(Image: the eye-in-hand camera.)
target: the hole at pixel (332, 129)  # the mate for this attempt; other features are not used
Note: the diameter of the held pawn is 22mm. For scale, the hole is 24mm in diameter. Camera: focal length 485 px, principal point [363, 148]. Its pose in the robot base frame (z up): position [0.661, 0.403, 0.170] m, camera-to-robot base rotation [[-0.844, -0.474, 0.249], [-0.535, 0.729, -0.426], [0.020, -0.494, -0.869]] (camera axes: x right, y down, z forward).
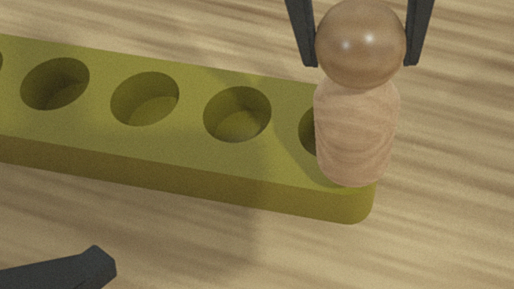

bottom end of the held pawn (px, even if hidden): [353, 155]
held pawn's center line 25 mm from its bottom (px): [356, 106]
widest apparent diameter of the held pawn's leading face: 70 px
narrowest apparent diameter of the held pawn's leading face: 60 px
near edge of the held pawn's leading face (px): [355, 186]
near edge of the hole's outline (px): [333, 159]
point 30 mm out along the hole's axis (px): [328, 75]
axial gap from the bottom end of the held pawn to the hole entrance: 15.7 mm
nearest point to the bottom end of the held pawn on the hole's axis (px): [330, 103]
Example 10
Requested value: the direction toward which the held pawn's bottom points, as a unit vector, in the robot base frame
[0.02, 0.03, -1.00]
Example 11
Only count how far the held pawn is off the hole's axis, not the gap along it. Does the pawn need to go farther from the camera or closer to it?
Farther from the camera, by 19.0 mm.
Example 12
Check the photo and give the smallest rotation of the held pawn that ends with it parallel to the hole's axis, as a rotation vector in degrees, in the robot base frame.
[-2, 1, 0]
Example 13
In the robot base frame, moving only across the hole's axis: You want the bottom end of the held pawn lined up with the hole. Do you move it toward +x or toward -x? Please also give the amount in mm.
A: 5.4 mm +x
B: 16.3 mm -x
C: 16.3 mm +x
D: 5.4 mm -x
C
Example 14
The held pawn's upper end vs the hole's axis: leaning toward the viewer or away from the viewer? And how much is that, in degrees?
away, 1 degree
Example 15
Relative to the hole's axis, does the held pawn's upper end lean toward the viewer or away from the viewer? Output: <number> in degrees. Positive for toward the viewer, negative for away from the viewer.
-1
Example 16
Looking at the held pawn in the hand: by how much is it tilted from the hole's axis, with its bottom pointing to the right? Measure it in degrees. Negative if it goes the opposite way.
-2
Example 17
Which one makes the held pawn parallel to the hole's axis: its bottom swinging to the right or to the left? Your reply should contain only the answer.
right
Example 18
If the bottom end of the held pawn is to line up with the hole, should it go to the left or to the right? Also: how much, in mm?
left, 6.4 mm
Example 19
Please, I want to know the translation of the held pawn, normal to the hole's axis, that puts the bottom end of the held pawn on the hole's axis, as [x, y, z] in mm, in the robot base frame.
[16.3, -11.8, 0.0]
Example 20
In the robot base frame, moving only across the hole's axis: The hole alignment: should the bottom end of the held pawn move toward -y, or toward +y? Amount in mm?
-y, 11.8 mm
